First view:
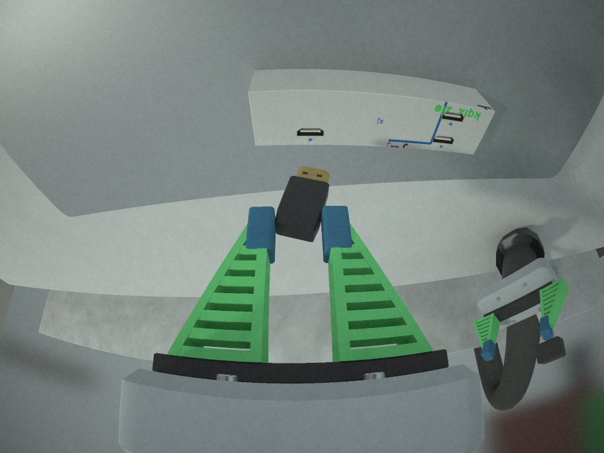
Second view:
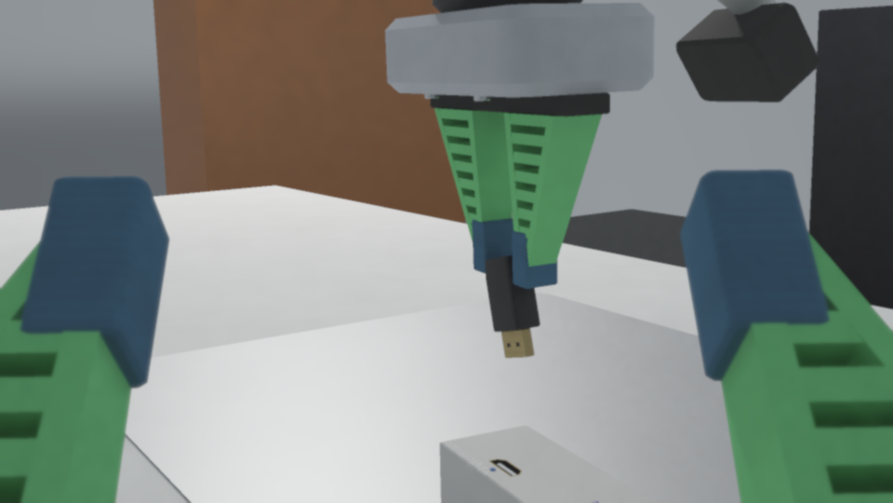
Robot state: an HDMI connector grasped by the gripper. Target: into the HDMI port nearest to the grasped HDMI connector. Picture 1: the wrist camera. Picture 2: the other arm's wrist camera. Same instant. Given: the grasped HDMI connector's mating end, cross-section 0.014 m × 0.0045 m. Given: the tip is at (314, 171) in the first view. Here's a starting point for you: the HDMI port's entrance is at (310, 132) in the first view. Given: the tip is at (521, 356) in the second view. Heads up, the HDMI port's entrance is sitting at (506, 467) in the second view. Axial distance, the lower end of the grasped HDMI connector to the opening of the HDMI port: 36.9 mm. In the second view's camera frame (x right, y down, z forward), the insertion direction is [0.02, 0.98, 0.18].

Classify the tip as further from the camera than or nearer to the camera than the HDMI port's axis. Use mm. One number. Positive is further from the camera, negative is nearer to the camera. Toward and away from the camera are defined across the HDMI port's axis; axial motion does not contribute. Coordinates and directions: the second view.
+2.6
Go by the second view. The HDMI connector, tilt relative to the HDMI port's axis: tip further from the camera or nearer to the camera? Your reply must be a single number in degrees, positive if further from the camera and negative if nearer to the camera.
-13.2
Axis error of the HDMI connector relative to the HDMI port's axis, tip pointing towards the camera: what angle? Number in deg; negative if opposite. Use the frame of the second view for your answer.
+13.2
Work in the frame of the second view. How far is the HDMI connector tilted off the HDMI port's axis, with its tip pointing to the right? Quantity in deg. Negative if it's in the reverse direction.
+8.4
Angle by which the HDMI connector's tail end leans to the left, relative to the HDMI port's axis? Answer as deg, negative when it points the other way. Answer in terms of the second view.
+8.4
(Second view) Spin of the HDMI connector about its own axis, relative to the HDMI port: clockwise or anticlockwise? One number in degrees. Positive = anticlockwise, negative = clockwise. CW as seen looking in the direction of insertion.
+0.1
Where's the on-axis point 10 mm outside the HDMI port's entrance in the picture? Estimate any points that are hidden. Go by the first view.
(311, 143)
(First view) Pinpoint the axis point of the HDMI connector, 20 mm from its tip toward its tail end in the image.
(302, 205)
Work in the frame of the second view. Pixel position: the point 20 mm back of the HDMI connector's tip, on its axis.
(511, 296)
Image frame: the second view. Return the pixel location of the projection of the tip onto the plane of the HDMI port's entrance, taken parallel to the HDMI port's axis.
(522, 464)
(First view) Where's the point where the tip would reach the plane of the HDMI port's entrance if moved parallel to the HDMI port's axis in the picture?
(311, 123)
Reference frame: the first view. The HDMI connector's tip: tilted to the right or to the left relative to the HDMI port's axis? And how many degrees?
15.6° right
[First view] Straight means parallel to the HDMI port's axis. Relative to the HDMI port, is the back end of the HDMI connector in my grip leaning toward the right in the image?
No
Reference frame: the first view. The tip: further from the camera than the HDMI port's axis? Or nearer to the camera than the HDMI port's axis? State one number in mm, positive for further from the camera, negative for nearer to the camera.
-5.7
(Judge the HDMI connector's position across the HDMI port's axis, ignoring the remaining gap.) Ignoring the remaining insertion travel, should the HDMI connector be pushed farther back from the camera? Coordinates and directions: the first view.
Yes.
